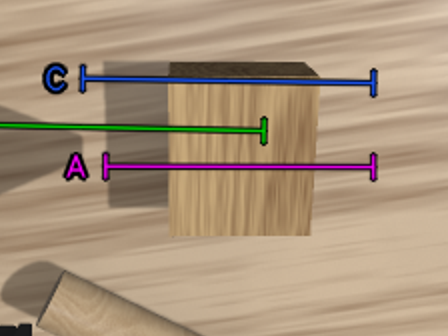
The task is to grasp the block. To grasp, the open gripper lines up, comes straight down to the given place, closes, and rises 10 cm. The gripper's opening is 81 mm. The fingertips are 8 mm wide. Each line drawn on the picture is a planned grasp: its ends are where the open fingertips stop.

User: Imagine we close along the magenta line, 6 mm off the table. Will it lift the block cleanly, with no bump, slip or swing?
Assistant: Yes
